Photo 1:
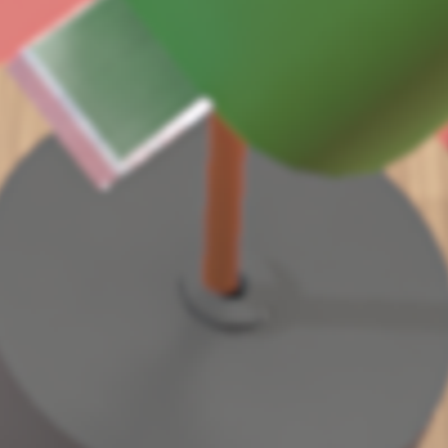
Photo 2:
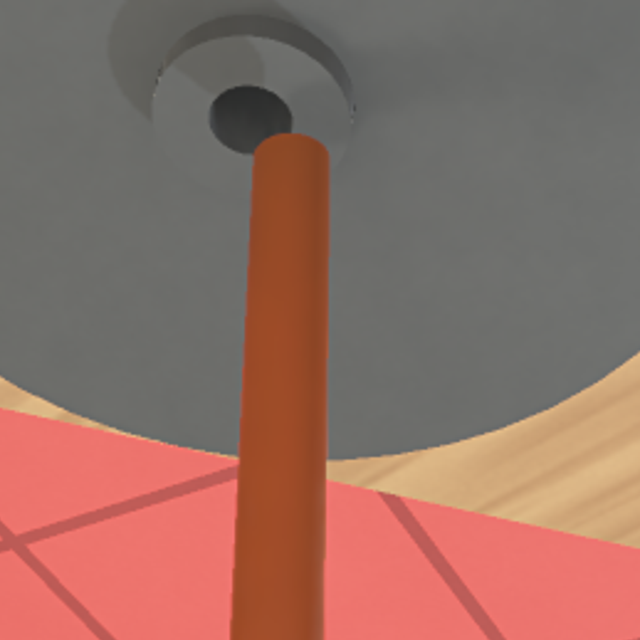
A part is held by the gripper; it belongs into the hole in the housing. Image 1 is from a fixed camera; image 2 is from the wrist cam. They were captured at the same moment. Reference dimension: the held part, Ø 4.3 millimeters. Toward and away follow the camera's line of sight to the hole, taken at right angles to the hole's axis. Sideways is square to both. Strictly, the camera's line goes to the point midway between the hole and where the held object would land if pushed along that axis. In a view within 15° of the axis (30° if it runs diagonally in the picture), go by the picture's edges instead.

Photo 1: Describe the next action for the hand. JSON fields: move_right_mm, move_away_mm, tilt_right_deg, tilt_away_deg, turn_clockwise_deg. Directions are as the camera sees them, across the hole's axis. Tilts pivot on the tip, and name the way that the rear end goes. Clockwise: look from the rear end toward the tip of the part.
{"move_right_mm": 1.3, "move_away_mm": 2.3, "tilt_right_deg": 10, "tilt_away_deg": 0, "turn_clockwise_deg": 0}
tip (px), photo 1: [219, 279]
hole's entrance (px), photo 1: [230, 283]
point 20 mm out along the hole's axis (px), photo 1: [265, 187]
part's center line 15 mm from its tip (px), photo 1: [224, 201]
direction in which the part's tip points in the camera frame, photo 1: [0.06, 0.67, 0.74]
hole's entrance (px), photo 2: [250, 120]
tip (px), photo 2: [291, 160]
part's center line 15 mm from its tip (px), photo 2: [284, 377]
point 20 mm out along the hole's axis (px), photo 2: [201, 363]
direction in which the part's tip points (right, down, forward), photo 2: [0.03, -0.79, 0.61]
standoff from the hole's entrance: 3.2 mm
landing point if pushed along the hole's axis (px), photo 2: [297, 125]
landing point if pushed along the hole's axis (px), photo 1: [214, 294]

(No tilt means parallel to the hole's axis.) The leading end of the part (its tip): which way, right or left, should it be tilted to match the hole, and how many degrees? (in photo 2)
Right, 6°
